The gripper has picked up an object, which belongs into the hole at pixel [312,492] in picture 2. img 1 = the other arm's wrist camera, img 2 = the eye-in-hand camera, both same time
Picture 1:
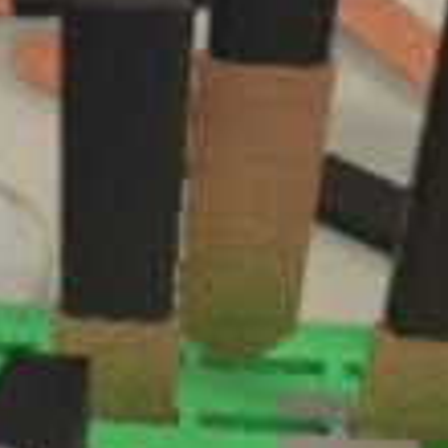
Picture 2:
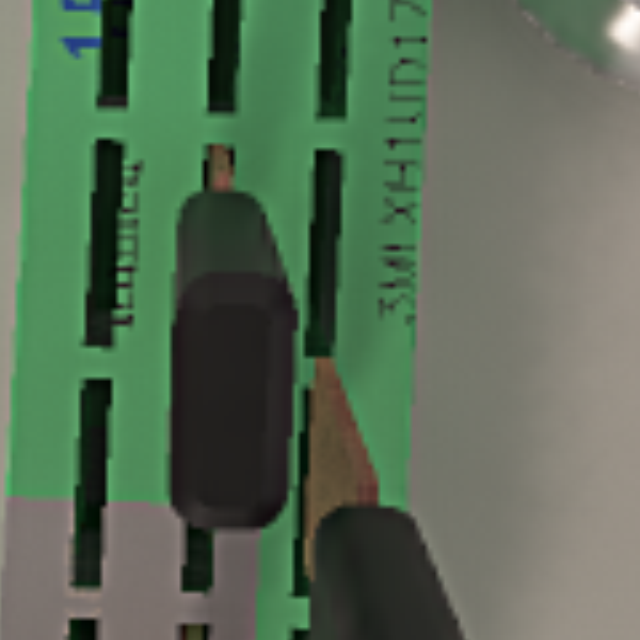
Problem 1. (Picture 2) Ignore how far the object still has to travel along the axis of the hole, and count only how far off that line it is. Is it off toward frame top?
Yes

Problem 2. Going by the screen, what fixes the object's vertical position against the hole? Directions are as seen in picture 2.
Bring it lower

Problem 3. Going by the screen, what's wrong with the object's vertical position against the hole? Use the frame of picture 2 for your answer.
It's high
